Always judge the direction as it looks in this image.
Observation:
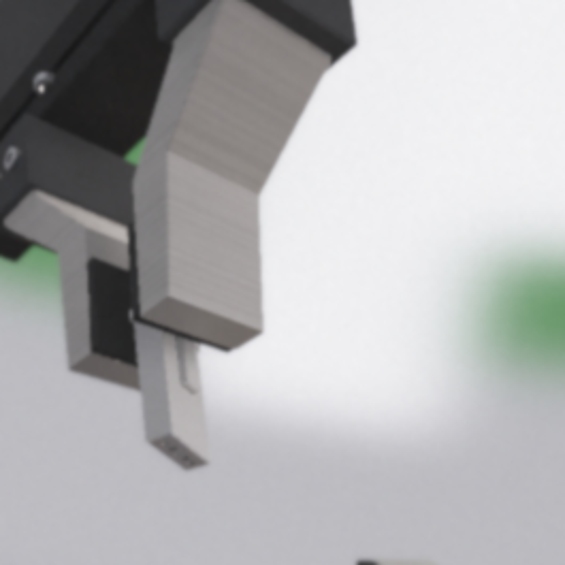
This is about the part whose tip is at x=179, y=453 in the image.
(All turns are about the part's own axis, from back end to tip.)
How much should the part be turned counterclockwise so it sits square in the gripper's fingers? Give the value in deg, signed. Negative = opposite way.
23
